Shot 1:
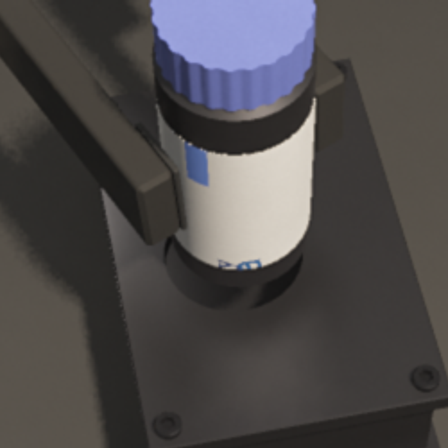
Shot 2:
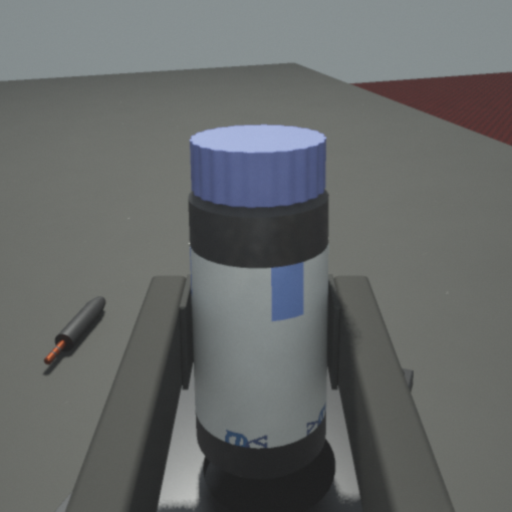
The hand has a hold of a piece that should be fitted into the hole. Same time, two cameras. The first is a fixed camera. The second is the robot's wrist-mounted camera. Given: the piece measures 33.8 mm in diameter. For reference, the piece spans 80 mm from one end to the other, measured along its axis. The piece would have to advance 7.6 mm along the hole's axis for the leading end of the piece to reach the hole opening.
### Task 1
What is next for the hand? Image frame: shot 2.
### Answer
Swing the piece's tail end 3° toward the camera, pivoting on its leading end. Shift the piece 1.9 mm right and 0.6 mm toward the camera. Then push it straight in.
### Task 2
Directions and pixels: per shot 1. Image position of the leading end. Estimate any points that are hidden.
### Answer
(240, 232)
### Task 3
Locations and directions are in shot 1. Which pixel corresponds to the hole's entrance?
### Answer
(233, 252)
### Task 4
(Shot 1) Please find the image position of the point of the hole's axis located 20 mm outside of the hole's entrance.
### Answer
(230, 203)
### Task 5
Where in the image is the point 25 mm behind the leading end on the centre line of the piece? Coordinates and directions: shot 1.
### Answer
(238, 172)
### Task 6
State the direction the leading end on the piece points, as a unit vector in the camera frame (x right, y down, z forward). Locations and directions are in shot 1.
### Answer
[-0.01, 0.42, 0.91]
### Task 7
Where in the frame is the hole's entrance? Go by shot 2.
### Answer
(269, 461)
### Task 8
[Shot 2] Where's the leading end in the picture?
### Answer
(261, 435)
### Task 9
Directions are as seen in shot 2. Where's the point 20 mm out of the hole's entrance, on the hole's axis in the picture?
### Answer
(267, 395)
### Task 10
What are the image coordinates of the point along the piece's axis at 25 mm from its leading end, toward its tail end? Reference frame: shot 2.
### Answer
(260, 348)
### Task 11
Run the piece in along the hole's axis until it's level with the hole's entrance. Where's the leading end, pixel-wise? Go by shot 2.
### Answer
(262, 459)
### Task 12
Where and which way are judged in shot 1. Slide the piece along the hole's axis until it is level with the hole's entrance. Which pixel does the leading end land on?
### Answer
(240, 250)
